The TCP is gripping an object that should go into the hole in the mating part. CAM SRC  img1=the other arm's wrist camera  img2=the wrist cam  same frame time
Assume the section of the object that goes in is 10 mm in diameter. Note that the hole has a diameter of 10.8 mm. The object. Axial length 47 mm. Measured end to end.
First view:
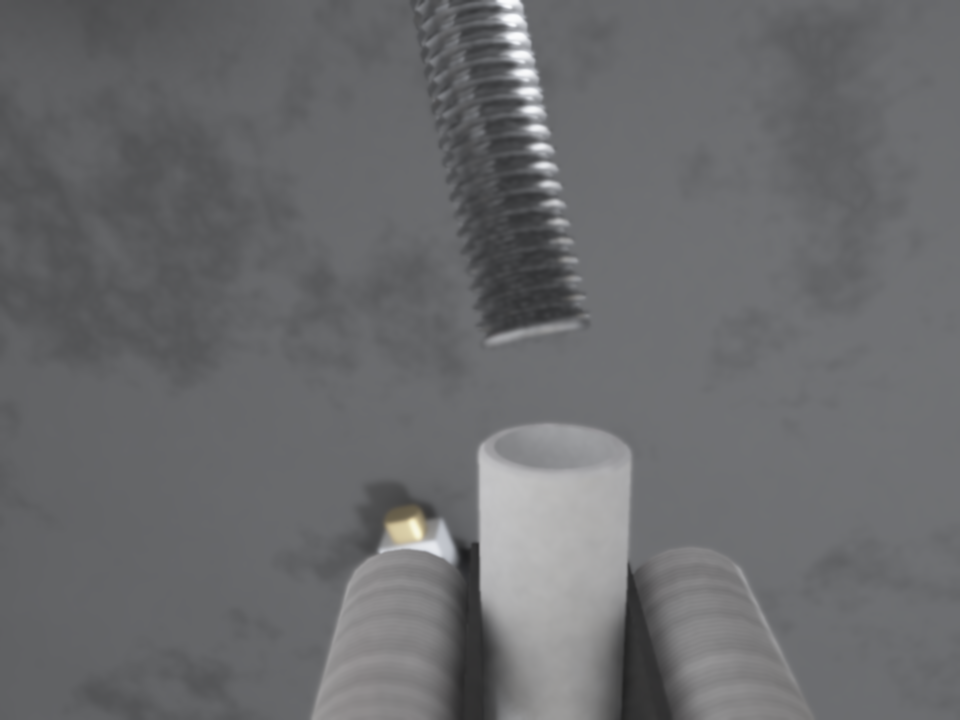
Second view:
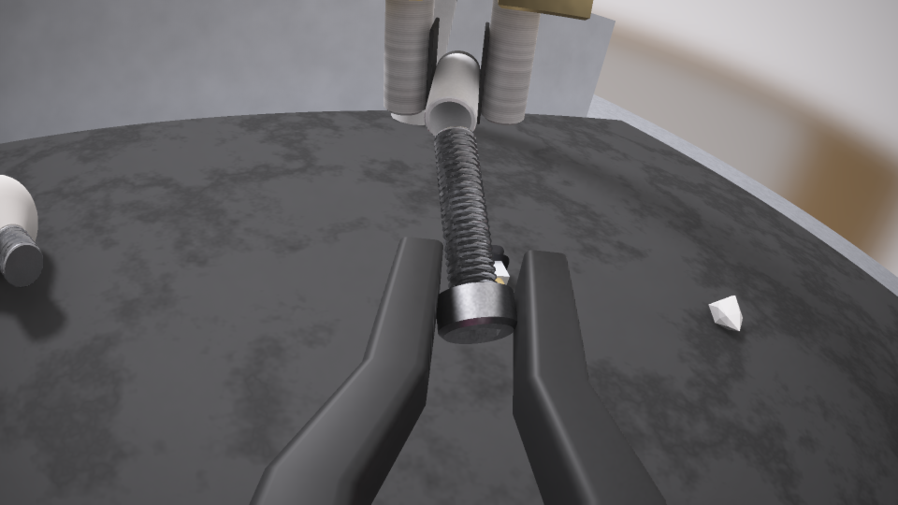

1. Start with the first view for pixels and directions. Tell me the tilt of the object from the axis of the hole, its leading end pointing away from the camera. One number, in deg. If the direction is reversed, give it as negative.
-18

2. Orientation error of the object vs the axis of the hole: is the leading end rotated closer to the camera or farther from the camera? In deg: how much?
closer, 18°

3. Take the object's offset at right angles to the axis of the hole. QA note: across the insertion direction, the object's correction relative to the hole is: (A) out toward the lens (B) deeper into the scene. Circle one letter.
B

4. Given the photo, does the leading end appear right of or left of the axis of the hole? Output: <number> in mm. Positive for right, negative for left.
-2

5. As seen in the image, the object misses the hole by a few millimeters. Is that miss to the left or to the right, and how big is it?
To the left, 2 mm

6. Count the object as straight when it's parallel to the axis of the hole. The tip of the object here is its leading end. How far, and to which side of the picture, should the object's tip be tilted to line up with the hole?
12° to the left

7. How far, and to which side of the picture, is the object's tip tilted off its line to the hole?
12° to the right

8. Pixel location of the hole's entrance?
[554, 446]

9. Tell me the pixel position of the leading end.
[536, 339]

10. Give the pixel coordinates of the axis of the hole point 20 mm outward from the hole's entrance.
[557, 218]

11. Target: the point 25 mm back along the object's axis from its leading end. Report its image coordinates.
[478, 57]

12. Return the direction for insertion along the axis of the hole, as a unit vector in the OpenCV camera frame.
[0.01, 0.97, 0.25]

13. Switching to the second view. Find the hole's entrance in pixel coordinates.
[450, 120]

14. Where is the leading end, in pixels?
[454, 138]

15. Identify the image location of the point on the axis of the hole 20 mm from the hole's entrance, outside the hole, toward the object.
[442, 165]

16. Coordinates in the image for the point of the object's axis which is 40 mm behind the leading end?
[474, 300]

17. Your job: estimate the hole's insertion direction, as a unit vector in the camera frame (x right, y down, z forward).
[0.08, -0.71, 0.70]

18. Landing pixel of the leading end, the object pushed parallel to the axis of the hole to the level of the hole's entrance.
[457, 117]

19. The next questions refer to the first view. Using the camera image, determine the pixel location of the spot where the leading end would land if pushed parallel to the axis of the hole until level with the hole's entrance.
[535, 450]
